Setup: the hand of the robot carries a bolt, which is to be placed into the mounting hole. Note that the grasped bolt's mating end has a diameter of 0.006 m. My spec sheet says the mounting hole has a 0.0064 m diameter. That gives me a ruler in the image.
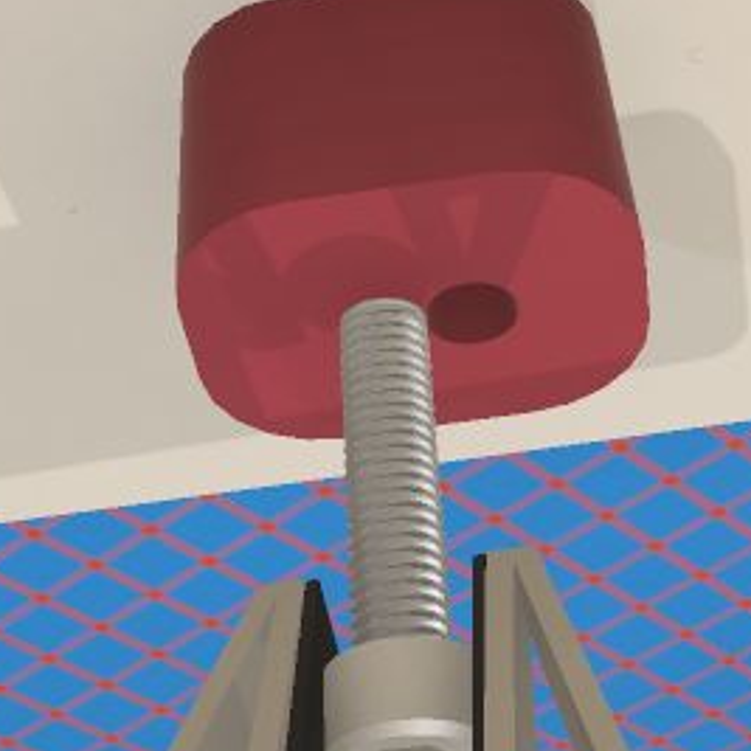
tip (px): (383, 320)
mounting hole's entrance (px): (472, 313)
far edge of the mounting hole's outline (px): (474, 343)
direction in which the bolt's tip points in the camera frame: [-0.06, -0.70, 0.71]
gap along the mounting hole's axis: 0.15 cm
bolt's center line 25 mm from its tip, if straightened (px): (409, 676)
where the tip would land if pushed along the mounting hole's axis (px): (381, 302)

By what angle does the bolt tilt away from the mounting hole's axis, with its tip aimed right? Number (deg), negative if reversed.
0.9

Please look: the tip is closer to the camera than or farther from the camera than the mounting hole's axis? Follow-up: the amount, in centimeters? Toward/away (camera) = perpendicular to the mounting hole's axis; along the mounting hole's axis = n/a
closer, 0.22 cm

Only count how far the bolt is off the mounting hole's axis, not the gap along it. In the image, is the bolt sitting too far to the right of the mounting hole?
No

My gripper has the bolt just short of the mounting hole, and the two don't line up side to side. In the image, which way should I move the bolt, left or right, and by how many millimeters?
Right, 6.0 mm

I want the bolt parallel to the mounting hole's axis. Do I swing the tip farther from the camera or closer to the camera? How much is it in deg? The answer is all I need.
farther, 6.3°

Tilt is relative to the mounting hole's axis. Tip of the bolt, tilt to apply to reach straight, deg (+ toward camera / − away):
-6.3°
